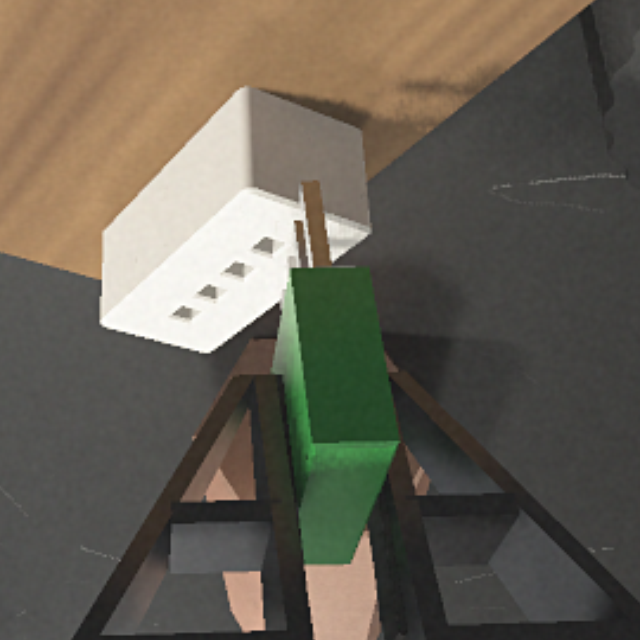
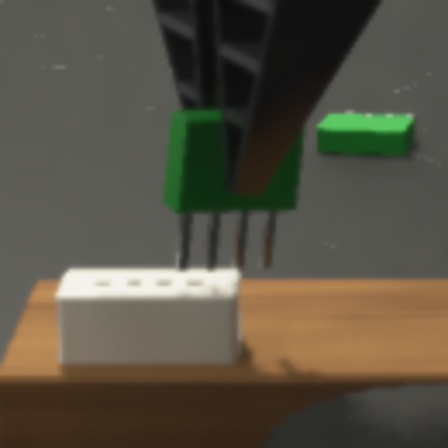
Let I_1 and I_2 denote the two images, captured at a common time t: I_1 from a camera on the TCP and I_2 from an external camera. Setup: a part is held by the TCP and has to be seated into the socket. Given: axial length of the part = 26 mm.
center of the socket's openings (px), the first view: (226, 283)
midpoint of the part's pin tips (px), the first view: (298, 243)
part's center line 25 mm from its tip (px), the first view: (332, 498)
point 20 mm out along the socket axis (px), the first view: (230, 474)
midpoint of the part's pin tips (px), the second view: (223, 269)
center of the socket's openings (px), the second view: (149, 282)
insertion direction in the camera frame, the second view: [0.03, 0.97, 0.26]
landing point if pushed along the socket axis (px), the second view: (223, 281)
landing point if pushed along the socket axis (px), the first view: (297, 223)
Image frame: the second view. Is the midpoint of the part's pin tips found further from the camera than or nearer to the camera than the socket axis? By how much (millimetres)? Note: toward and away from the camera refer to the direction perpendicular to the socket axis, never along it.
nearer, 0.8 mm
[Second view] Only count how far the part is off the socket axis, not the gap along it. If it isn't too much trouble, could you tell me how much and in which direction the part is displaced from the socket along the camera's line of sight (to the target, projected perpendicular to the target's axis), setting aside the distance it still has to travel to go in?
0.8 mm toward the camera
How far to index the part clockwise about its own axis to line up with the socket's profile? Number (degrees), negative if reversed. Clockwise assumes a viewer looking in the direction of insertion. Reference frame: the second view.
+28
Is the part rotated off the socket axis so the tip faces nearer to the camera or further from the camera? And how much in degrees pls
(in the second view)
nearer, 1°
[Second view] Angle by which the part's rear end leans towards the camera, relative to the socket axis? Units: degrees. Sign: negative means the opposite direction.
-1
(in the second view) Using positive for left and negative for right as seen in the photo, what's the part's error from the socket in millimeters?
-12.3 mm
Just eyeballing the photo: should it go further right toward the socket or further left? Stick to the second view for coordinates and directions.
It should go further left.
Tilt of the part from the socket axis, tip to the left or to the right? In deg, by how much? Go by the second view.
left, 7°
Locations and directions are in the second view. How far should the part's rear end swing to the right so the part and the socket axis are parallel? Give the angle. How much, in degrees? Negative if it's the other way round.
-7
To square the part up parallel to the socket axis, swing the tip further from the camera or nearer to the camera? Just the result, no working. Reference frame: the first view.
nearer
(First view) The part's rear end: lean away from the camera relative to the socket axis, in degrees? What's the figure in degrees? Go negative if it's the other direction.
-6
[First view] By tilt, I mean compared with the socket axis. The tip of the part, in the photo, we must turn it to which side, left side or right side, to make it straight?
right
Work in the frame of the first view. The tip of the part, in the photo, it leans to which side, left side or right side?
left
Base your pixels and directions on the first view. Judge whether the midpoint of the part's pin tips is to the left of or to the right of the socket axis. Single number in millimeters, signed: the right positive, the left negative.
+6.9
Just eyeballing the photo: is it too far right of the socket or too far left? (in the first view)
It's too far right.
